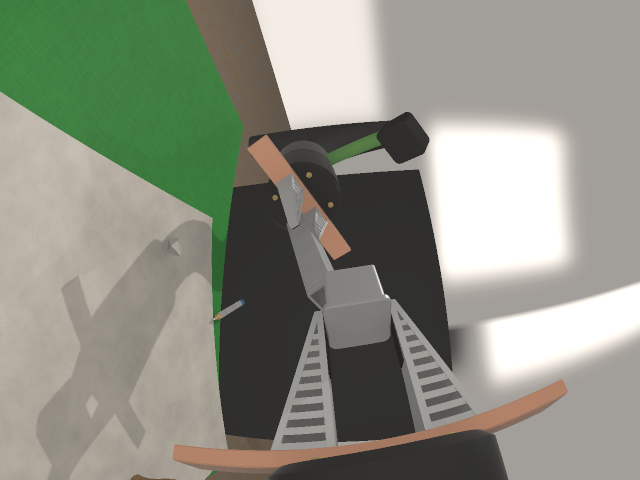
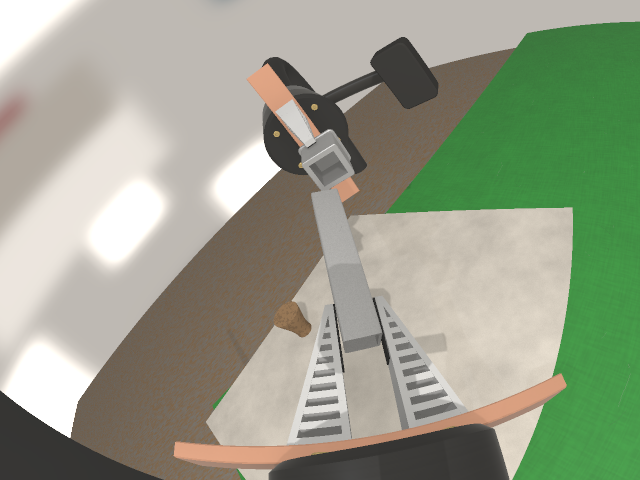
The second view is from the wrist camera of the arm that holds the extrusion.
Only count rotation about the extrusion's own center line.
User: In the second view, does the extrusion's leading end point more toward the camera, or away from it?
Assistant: away

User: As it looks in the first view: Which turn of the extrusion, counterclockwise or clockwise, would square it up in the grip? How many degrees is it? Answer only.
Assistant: 0°

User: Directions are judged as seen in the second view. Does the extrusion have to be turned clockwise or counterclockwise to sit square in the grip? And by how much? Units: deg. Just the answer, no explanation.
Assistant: 0°
